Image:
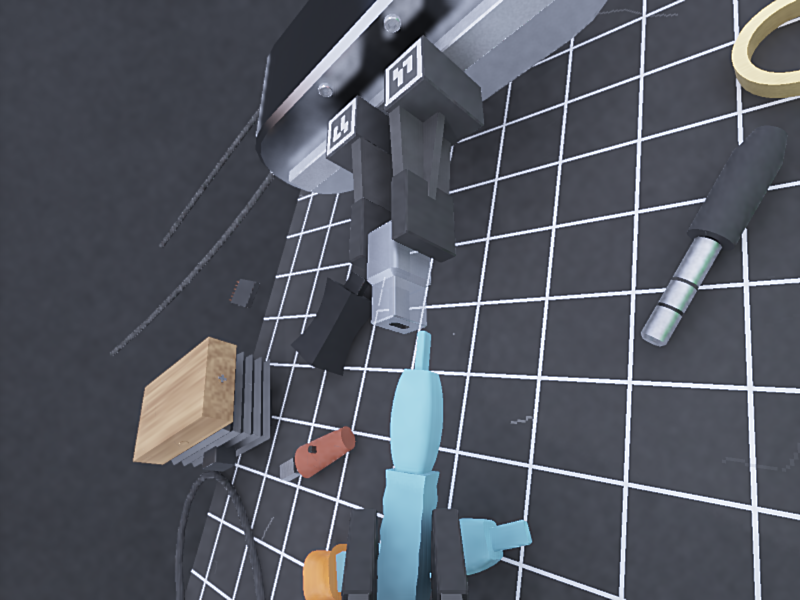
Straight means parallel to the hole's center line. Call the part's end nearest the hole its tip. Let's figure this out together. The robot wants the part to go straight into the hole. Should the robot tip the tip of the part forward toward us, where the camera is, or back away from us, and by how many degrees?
Back away from us, 9 degrees.
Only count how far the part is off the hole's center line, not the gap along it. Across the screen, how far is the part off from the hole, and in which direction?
6.9 mm to the right
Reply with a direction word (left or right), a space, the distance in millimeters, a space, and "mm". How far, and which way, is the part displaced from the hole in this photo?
right 6.9 mm
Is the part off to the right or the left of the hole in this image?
The right
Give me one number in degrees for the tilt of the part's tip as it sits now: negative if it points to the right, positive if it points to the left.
-6°
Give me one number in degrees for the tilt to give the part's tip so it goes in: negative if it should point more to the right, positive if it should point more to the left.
+6°
